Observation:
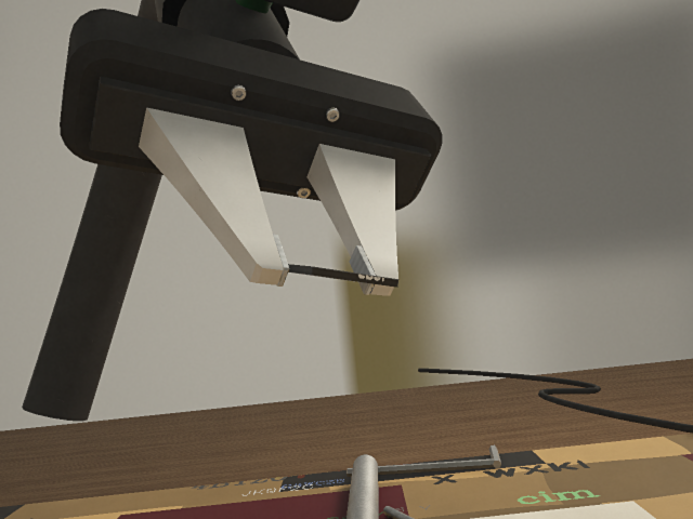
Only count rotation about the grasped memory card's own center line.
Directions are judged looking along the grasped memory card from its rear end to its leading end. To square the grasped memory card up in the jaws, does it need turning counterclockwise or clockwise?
clockwise
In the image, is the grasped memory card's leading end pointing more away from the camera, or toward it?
toward
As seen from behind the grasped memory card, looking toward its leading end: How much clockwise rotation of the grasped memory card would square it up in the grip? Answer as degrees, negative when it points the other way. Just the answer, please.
2
